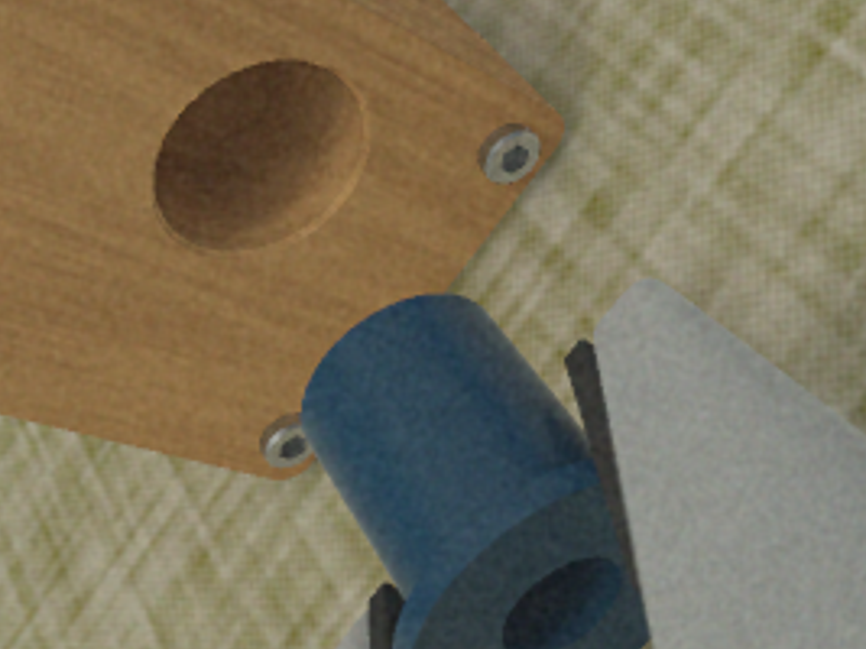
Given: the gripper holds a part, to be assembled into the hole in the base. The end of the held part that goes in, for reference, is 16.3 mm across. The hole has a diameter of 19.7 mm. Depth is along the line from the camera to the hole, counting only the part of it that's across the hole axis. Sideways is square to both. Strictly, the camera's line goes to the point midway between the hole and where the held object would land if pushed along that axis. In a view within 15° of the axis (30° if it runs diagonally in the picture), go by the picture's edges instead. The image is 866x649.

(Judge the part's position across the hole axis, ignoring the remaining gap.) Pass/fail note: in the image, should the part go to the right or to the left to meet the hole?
To the right
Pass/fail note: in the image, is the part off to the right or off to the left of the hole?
Off to the left
